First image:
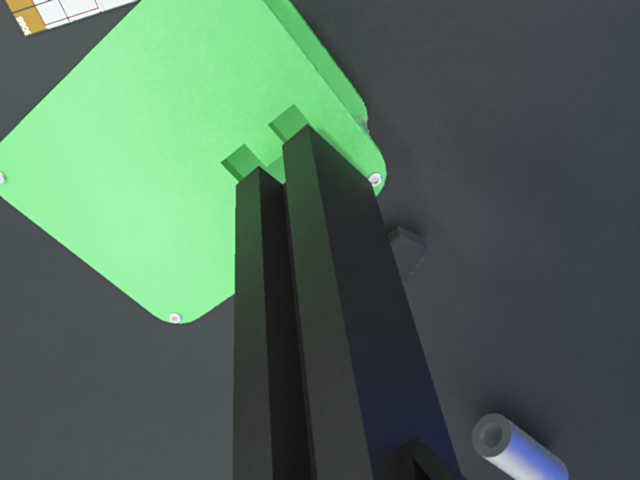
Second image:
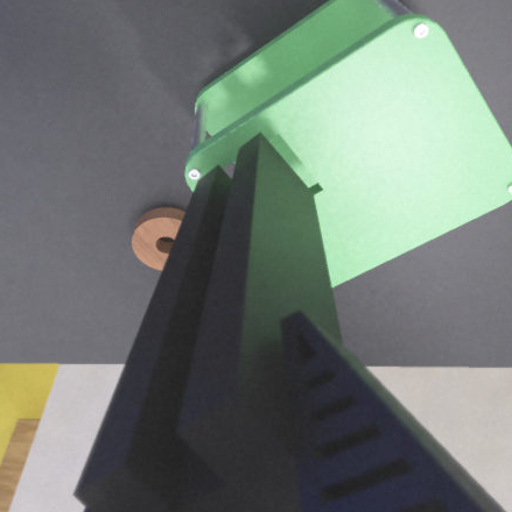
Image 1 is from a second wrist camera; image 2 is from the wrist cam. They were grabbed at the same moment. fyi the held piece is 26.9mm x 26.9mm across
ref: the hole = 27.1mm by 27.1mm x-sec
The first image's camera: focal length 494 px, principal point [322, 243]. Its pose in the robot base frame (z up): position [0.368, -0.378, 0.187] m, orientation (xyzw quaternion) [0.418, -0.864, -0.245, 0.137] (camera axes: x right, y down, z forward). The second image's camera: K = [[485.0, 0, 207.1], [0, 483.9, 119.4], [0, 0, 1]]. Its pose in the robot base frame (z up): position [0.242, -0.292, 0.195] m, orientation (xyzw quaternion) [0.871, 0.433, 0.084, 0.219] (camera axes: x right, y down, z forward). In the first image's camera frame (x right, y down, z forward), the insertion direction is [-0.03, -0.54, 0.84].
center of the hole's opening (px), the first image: [287, 169]
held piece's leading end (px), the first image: [304, 183]
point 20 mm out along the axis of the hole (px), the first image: [285, 202]
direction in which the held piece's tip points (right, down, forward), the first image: [-0.12, -0.70, 0.71]
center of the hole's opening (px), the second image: [268, 182]
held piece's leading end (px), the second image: [255, 186]
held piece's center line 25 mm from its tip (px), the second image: [251, 221]
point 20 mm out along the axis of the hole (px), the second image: [272, 219]
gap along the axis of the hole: 5.4 mm
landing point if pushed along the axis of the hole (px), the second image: [254, 177]
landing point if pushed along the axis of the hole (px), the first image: [304, 175]

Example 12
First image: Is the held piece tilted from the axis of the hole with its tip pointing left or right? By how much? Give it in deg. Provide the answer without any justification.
6° left

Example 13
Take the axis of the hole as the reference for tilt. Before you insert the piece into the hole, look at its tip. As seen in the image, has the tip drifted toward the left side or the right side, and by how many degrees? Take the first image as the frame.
The left side, 6 degrees

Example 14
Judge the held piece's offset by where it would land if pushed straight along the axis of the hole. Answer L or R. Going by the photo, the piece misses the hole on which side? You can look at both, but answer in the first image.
R

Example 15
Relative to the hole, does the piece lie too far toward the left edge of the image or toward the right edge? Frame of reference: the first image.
It lies too far toward the right edge.

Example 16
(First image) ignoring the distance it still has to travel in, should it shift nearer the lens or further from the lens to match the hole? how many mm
nearer the lens, 1.6 mm

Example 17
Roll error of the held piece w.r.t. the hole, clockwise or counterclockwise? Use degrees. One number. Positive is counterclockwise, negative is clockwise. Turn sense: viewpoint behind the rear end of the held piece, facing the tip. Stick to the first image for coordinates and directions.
4

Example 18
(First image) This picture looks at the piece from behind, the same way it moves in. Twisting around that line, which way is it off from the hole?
Counterclockwise.

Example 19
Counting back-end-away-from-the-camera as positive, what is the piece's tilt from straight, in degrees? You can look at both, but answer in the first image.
12 degrees

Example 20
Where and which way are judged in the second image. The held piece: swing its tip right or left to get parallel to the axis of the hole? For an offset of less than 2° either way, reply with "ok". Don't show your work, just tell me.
left
